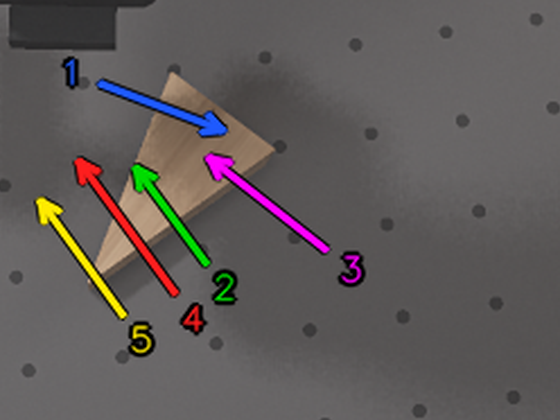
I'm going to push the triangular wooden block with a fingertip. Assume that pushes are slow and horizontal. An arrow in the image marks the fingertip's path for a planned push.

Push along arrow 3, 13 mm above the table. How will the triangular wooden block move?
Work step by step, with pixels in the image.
The push goes from [325, 249] to [209, 158].
In the image, it goes mostly left.
The center of mass is at [176, 175].
The push's line passes above the center of mass.
Pushing left, above the center of mass, turns it counterclockwise.
Answer: It slides, and turns counterclockwise by about 30° (seen from above).
